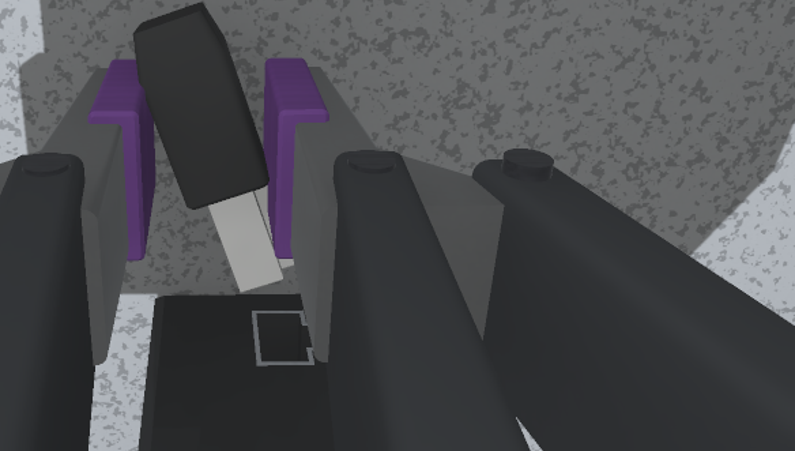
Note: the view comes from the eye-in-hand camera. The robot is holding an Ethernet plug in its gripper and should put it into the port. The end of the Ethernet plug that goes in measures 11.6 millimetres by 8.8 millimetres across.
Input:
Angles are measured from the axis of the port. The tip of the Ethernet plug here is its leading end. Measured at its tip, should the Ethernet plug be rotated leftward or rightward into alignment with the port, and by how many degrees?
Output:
Leftward, 19°
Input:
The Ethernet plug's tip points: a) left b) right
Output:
b
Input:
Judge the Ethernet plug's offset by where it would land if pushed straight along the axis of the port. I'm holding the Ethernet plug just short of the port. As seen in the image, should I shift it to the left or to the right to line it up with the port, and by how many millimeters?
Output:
To the right, 3.5 mm
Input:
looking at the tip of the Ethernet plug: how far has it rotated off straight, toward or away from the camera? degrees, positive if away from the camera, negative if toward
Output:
-4°
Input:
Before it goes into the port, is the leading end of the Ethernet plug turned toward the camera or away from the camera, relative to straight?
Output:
toward
